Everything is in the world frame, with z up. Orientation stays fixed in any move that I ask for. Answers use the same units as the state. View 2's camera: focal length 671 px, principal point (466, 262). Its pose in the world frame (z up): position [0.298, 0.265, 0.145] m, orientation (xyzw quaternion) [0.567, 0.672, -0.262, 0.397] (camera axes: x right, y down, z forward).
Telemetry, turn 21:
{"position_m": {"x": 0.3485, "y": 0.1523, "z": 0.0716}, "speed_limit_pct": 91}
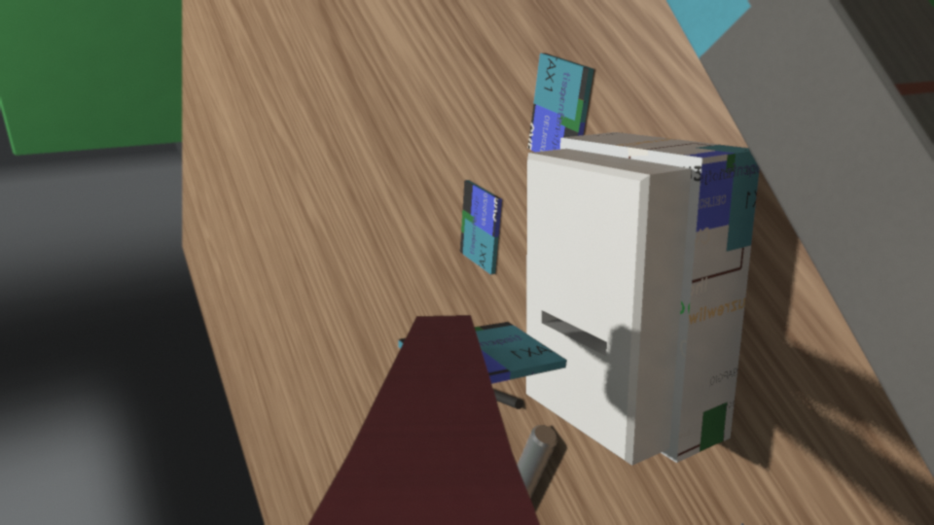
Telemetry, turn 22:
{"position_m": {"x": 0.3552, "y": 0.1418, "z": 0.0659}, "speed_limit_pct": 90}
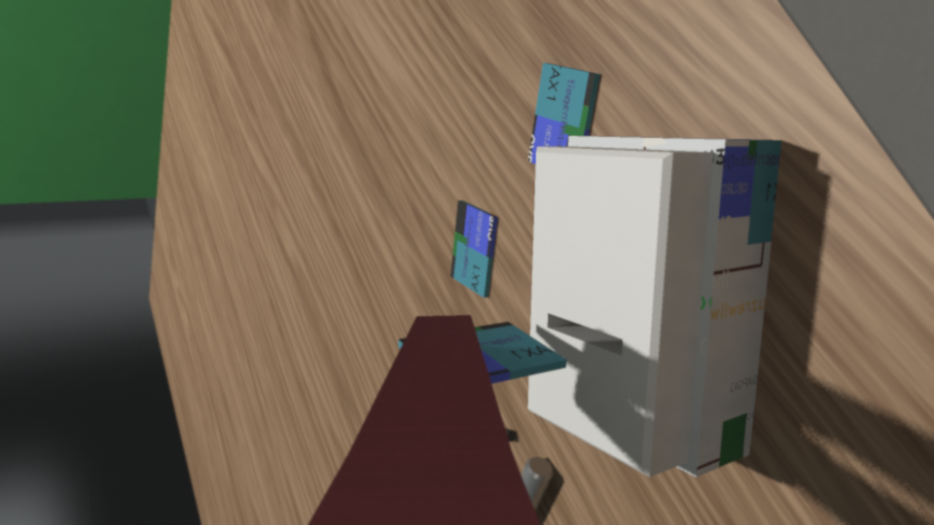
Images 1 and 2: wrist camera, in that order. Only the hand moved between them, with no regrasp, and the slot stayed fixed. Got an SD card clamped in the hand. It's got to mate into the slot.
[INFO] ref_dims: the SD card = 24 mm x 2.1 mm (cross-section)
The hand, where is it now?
{"x": 0.3552, "y": 0.1418, "z": 0.0659}
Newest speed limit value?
90%
